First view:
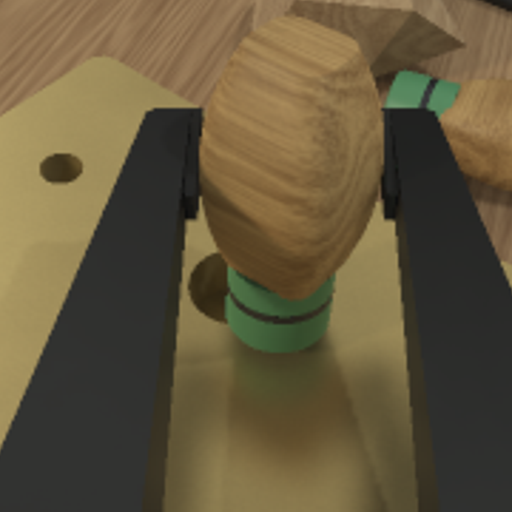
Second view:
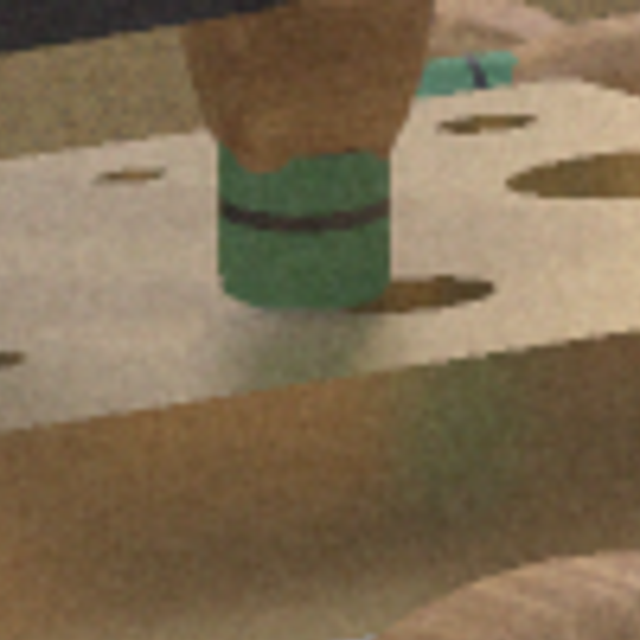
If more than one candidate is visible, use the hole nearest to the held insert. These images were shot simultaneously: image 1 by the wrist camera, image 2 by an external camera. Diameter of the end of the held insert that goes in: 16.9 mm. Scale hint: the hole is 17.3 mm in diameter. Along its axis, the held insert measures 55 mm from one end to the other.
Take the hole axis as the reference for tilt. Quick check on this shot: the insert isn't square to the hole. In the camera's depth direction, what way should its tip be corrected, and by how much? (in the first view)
Away from the camera, 6°

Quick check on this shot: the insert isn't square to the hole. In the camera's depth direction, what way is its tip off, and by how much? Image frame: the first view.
Toward the camera, 6°

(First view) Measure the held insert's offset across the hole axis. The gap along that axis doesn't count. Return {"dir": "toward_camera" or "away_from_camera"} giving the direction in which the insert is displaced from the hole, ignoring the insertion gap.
{"dir": "toward_camera"}

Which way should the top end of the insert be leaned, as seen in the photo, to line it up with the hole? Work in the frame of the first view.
Left

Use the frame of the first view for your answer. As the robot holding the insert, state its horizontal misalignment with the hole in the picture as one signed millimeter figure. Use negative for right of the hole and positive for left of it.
-6 mm

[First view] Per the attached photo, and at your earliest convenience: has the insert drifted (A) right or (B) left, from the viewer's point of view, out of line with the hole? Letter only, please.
A
